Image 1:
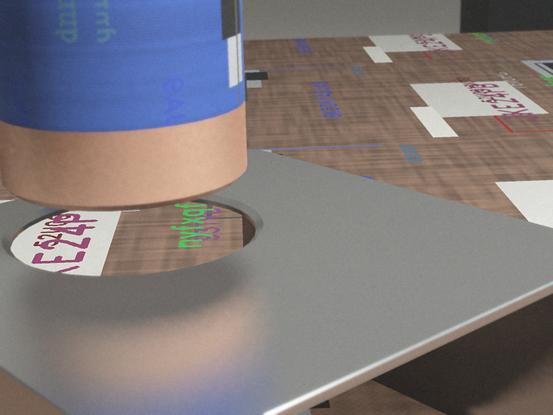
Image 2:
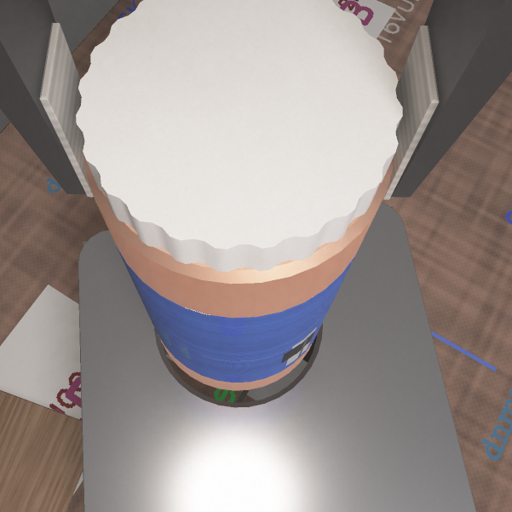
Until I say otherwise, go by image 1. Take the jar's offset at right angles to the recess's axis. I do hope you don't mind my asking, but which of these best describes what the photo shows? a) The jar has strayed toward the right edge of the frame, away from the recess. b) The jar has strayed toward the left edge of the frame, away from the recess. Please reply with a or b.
b
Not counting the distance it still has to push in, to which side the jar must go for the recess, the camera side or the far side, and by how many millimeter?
To the camera side, 0.9 mm.
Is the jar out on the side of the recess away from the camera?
Yes
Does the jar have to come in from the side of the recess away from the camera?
Yes
